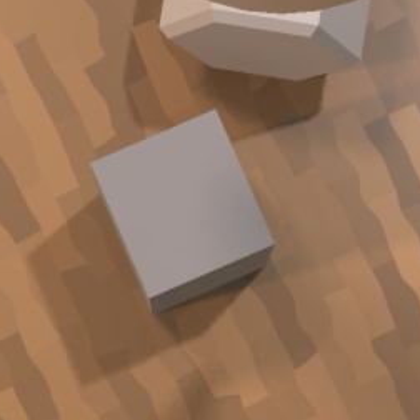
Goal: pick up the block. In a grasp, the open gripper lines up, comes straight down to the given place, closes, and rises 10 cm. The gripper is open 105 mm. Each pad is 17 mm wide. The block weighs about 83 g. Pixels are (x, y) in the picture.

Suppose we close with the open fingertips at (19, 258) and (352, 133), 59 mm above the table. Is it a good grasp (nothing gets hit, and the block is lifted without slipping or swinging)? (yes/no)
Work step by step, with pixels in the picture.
Way in: clear.
Between the pads: nothing. They close 9 mm short of it.
Answer: no
